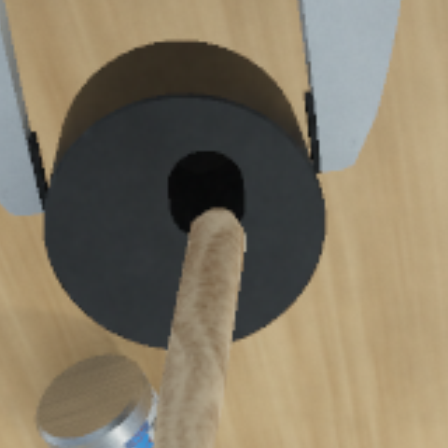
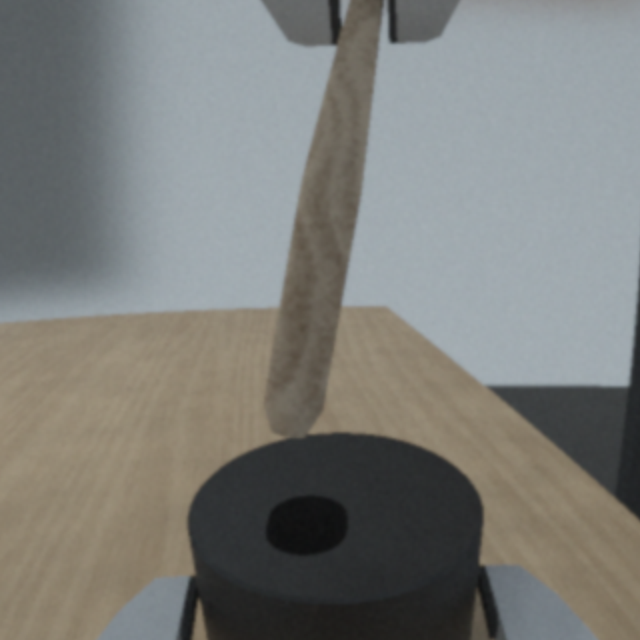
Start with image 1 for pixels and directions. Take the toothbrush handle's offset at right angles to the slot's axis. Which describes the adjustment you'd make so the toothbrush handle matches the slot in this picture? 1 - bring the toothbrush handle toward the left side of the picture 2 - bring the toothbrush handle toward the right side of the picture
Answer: 1
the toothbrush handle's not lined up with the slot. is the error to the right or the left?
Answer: to the right
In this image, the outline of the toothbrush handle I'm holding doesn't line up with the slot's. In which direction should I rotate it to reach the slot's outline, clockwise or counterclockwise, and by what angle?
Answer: Counterclockwise, 4°.
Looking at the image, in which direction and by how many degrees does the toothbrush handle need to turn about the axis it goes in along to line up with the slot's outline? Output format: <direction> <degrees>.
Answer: counterclockwise 4
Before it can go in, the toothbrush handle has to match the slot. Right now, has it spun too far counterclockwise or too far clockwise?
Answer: clockwise
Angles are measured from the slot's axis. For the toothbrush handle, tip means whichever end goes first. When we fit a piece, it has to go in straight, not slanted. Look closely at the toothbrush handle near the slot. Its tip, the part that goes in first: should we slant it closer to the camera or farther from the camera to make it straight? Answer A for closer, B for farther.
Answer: B
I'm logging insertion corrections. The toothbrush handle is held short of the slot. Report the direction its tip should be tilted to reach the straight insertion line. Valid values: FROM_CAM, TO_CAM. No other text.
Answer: FROM_CAM
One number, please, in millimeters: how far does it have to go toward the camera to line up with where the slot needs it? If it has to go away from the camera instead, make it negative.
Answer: -2.6 mm
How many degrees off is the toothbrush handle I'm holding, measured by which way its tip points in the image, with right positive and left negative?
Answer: 11°
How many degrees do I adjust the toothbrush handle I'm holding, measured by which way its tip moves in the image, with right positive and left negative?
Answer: -11°
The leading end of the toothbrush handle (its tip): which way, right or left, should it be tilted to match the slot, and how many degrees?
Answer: Left, 11°
